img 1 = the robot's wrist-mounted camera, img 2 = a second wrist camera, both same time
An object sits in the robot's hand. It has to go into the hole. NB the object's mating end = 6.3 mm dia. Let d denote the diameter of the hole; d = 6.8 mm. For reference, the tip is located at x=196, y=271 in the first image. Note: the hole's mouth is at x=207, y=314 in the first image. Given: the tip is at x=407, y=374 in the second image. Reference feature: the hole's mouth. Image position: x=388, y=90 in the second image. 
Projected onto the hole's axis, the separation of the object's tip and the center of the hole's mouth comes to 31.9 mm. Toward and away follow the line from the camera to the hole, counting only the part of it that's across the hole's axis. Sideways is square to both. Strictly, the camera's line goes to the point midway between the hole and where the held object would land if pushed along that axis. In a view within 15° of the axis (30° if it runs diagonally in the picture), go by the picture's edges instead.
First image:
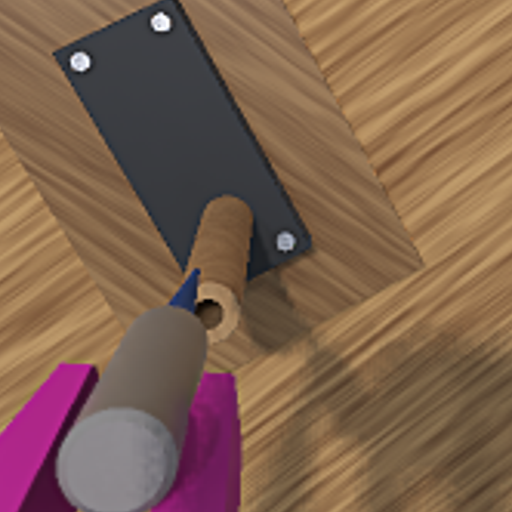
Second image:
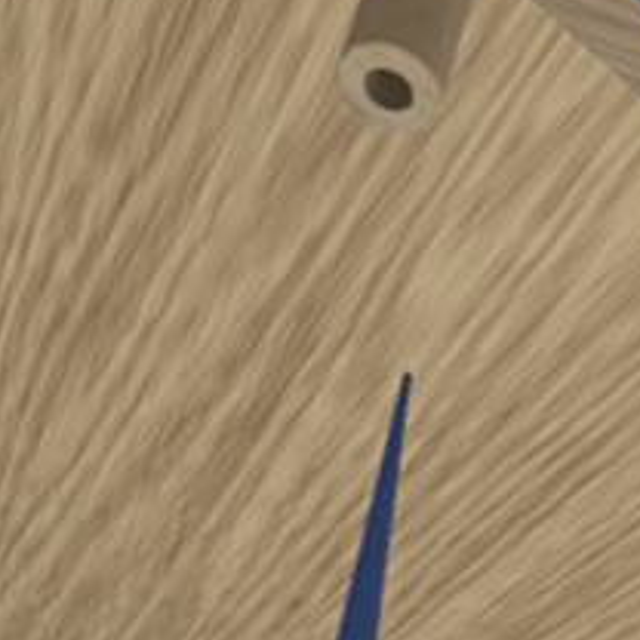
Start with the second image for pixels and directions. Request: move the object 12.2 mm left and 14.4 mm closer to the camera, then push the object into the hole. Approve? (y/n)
No. Tilt the object's tail end 4° left and 4° closer to the camera, pivoting on its tip. Then make that move, and guide it straight in.
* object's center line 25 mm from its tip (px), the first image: x=184, y=300
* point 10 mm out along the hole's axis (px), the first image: x=204, y=330
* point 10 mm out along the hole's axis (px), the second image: x=371, y=142
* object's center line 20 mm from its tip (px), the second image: x=382, y=507
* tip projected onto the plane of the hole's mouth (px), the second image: x=454, y=201
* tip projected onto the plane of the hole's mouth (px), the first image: x=208, y=228
